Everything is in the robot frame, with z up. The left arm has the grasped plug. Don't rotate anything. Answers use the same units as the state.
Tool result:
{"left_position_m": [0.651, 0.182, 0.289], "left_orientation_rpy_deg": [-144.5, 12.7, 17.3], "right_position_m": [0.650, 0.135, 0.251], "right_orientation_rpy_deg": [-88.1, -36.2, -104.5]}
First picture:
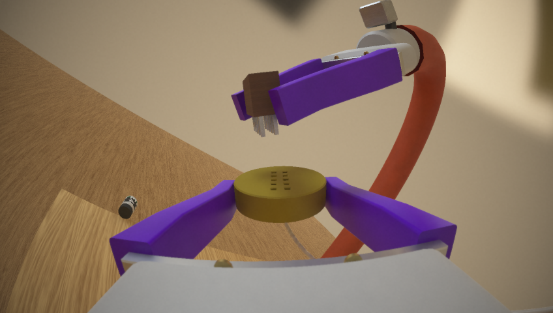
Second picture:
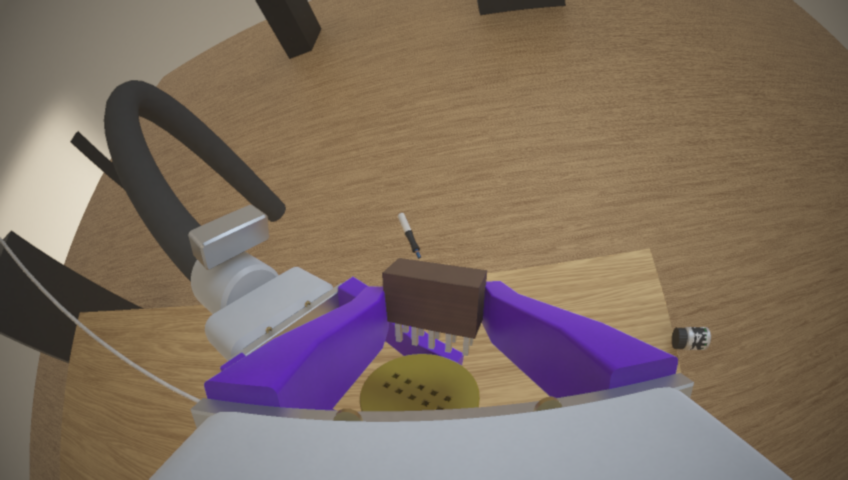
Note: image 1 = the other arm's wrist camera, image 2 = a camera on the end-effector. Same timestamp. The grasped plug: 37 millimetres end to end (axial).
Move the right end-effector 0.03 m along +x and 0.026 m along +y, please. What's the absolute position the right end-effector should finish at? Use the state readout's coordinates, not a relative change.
[0.680, 0.161, 0.251]
